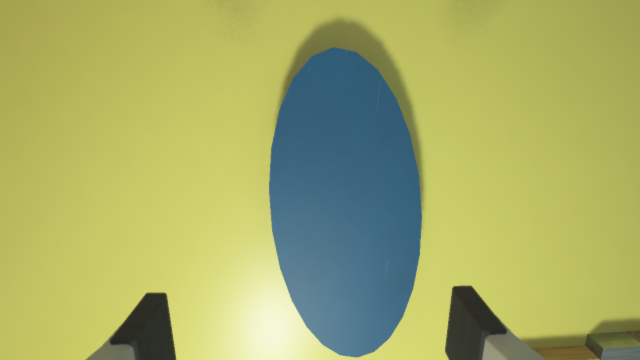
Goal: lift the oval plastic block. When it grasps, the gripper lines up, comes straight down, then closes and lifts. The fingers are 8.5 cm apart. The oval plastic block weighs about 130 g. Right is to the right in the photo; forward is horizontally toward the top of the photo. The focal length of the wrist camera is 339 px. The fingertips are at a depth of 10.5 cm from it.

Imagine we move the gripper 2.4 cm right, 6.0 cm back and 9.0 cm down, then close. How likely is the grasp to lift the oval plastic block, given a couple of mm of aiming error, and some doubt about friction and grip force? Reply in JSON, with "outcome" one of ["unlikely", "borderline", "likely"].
{"outcome": "likely"}

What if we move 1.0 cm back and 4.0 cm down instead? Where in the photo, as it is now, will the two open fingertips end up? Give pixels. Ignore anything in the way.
[211, 283] and [409, 278]

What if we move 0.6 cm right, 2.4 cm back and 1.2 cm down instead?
[211, 359] and [445, 352]

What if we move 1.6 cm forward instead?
[166, 281] and [453, 275]
